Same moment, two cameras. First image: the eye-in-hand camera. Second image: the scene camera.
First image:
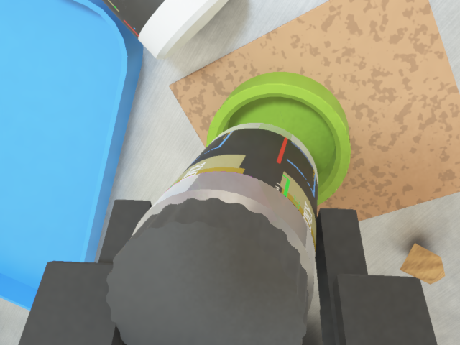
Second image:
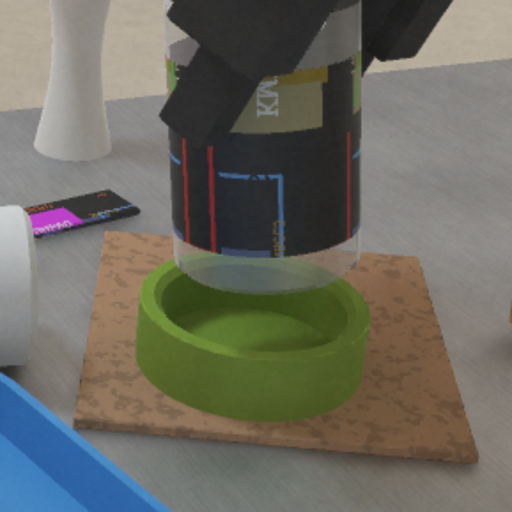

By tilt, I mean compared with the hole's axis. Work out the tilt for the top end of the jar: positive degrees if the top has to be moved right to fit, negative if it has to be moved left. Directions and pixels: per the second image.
+7°
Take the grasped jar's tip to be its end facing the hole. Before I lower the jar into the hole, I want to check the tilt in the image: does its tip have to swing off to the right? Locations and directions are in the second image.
No
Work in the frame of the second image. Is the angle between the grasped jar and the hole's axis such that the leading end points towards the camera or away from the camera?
Towards
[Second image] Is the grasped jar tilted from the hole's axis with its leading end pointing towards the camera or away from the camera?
Towards
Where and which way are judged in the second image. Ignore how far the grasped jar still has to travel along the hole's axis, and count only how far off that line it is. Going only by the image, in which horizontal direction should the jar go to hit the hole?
Leftward
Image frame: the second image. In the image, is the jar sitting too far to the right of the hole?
Yes
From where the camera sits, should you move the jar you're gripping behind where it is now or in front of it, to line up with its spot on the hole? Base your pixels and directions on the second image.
Behind
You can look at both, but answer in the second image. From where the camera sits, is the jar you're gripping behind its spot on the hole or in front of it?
In front
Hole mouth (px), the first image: (275, 154)
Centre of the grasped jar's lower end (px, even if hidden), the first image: (257, 179)
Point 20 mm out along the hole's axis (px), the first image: (269, 176)
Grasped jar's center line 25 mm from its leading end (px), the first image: (247, 204)
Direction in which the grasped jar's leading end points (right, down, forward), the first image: [0.21, -0.34, 0.92]
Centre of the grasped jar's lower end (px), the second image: (266, 260)
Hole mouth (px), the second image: (254, 300)
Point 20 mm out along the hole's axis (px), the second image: (262, 233)
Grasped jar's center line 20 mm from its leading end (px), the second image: (265, 188)
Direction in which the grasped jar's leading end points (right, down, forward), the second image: [0.06, 0.94, 0.34]
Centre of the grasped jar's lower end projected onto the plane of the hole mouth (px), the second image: (260, 312)
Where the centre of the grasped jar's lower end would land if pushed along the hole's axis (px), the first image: (263, 162)
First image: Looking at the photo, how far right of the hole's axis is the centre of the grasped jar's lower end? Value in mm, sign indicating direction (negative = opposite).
-4.1
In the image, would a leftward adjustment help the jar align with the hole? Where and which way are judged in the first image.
No
